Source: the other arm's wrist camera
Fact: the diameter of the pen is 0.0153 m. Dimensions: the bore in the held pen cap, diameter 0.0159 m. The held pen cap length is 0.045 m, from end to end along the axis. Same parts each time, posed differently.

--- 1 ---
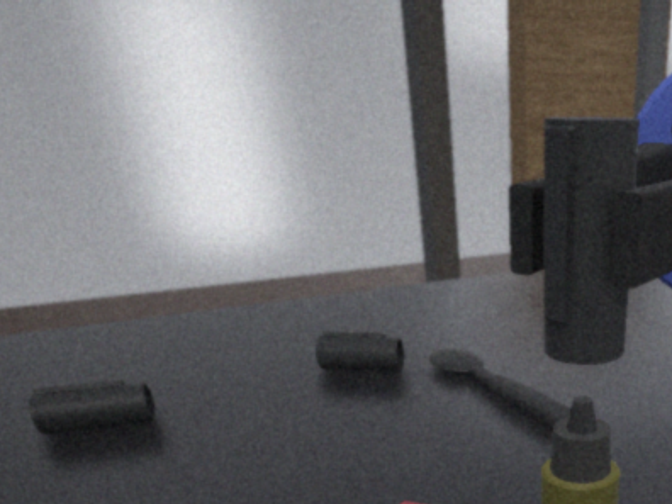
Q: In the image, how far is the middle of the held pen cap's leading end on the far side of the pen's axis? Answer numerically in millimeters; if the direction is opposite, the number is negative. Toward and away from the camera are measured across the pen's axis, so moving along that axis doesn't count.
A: 0
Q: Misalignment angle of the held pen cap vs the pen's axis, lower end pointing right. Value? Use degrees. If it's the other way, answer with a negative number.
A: 0
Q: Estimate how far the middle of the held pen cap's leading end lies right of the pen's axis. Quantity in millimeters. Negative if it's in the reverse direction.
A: 0
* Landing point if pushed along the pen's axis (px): (582, 400)

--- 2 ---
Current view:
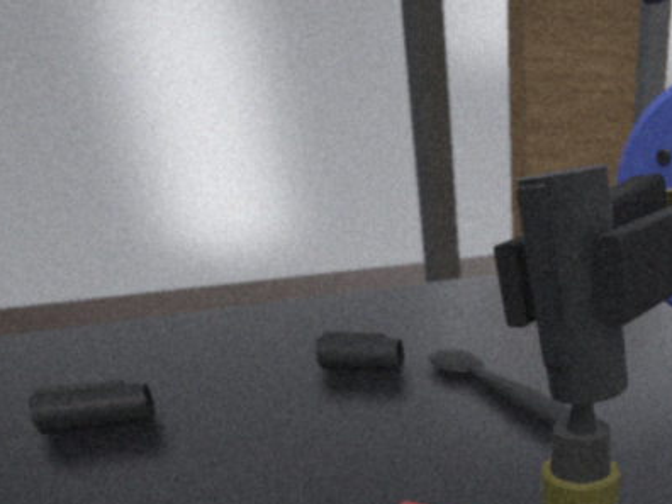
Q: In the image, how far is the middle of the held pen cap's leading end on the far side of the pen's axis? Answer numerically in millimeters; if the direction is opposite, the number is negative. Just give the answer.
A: -2
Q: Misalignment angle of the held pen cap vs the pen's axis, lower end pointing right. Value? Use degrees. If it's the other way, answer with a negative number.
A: 9
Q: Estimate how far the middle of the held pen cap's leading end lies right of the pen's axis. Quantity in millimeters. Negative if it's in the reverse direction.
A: 1
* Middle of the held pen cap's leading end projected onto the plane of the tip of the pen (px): (588, 402)

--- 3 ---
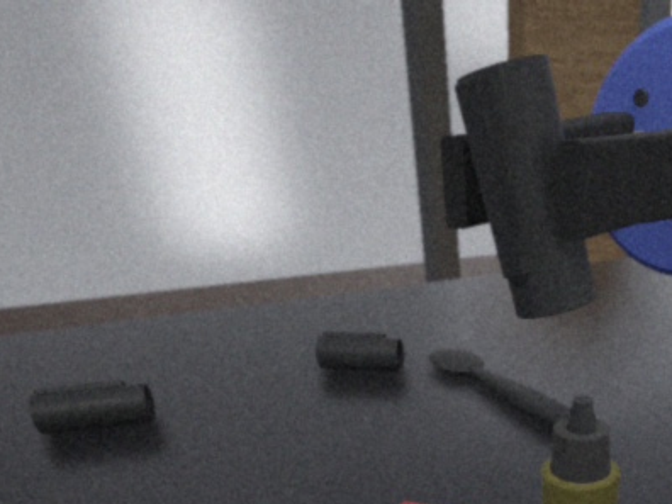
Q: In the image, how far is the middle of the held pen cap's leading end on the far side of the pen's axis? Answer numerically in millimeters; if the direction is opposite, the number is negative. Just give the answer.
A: 2
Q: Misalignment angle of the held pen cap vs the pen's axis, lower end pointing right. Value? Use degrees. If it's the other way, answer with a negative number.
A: 14
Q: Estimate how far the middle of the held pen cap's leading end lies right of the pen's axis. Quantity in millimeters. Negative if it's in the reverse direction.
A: -6
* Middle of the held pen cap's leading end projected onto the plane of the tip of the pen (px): (555, 395)
